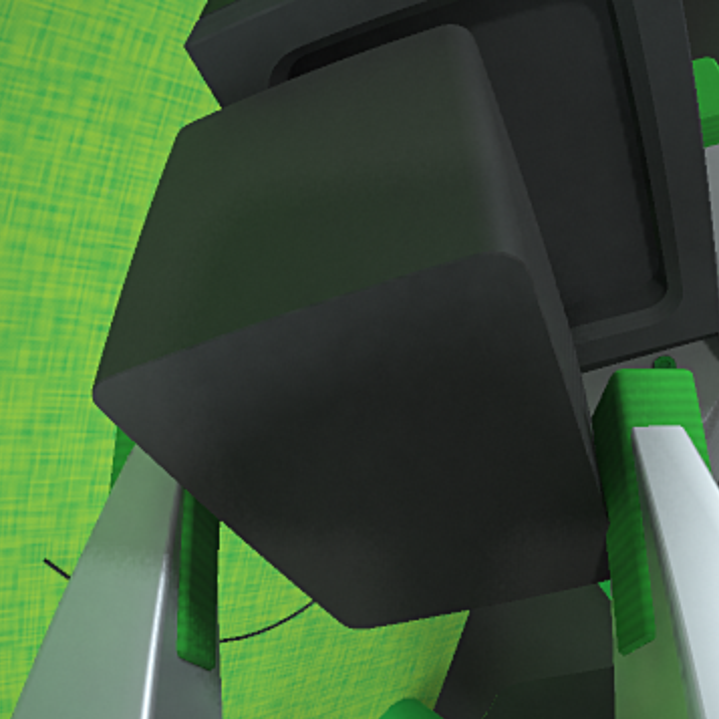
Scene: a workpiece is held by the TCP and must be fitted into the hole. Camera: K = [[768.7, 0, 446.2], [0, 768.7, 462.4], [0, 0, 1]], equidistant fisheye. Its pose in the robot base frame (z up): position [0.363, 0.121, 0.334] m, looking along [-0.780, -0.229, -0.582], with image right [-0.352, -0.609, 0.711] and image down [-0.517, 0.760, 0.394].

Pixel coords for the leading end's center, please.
(395, 244)
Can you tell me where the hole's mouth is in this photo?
(505, 203)
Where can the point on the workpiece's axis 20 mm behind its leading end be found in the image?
(399, 352)
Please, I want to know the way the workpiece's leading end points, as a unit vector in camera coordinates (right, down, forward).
[-0.07, -0.82, 0.57]
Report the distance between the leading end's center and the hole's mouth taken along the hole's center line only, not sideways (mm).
4
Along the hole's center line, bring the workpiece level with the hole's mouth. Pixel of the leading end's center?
(395, 228)
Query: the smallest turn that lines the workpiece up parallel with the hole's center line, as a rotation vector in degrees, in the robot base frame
[0, 0, 0]
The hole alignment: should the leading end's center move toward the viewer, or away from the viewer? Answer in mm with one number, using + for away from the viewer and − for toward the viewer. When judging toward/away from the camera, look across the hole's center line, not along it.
-2
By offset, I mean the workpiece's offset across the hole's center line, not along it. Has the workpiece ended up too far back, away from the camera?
Yes
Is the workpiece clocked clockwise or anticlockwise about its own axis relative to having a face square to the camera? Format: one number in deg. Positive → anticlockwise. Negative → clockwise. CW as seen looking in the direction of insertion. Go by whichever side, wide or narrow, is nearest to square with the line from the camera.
20
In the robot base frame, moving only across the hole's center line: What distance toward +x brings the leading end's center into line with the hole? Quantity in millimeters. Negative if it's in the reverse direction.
-2
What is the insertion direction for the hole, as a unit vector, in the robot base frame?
[0.00, -0.71, -0.70]
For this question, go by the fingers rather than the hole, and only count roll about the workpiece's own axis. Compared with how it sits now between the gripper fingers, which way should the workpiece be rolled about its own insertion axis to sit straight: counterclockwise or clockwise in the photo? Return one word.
clockwise
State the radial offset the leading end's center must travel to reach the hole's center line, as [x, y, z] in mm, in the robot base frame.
[-1.9, -10.8, 10.9]
